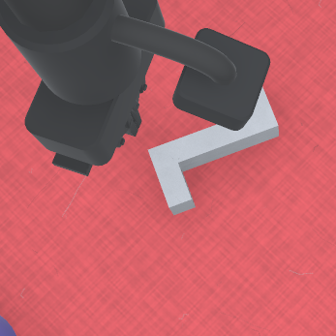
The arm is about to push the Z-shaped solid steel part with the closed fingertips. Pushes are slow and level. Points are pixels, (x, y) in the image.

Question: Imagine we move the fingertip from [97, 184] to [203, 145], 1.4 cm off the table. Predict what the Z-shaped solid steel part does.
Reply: It slides along with almost no turn.

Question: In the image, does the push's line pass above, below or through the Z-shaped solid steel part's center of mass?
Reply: Through it

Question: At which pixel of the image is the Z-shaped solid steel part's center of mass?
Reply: [214, 142]

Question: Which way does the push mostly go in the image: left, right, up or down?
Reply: right
